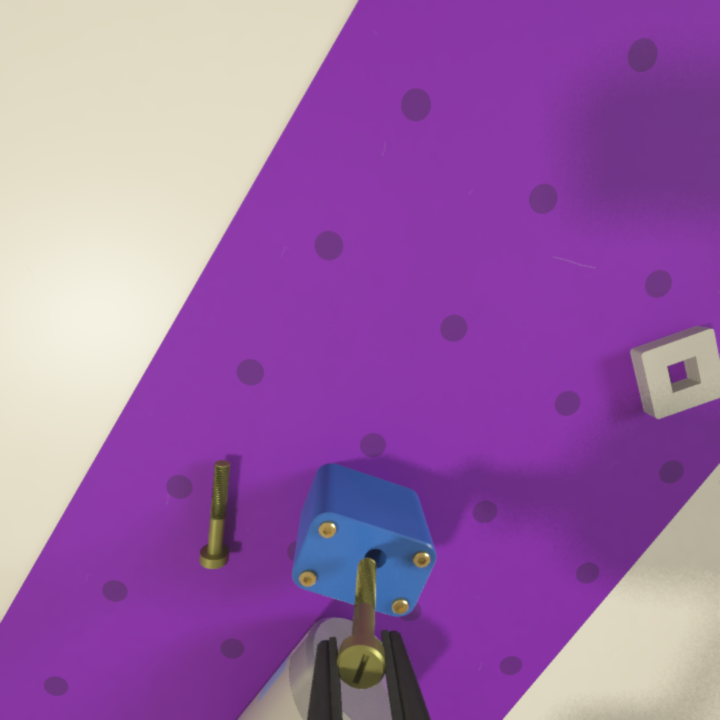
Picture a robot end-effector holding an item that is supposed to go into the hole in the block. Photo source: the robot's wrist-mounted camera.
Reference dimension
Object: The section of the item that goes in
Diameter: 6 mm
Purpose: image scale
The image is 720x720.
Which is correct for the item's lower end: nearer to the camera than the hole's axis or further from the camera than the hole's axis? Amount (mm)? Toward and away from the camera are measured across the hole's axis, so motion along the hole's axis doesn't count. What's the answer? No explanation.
Nearer, 1.6 mm
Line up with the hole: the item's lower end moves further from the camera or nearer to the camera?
Further
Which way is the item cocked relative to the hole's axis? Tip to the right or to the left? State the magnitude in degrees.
Right, 4.6°
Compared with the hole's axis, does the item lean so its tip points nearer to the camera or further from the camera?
Further
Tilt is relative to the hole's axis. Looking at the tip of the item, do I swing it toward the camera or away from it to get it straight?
Toward
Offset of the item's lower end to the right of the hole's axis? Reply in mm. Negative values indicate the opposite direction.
-2.9
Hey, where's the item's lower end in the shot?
[367, 566]
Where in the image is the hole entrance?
[375, 558]
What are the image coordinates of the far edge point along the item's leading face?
[367, 574]
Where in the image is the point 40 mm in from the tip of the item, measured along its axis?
[361, 661]
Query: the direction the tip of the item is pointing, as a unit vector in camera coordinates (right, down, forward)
[0.05, -0.14, 0.99]
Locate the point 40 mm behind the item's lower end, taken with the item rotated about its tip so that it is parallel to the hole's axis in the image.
[376, 674]
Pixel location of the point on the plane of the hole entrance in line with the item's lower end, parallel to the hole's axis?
[366, 555]
